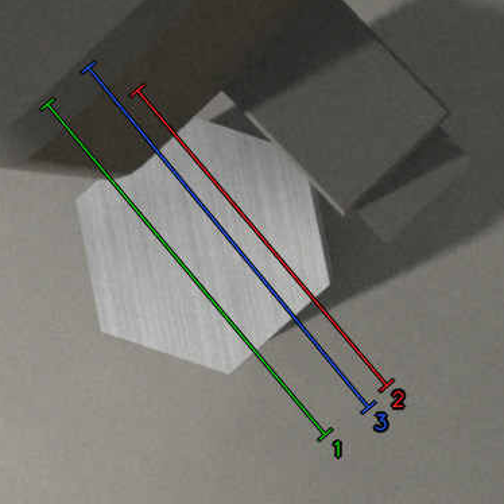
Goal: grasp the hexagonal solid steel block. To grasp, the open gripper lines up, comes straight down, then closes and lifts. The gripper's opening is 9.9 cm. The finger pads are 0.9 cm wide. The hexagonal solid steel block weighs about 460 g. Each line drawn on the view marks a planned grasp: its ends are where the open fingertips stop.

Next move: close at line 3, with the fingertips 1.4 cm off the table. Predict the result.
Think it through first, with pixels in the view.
Open fingertips: (88, 67) and (368, 407)
Way in: clear.
The fingers overlap it by 1.5 cm from their tips.
Width at the pads: 4.7 cm
Once gripped, the pads press on it head-on.
Weight: about 460 g
Center of mass: (214, 239), 0.3 cm horizontally from the middle of where it's gripped
The pads can hold that.
Answer: It's held firmly, and lifts cleanly.
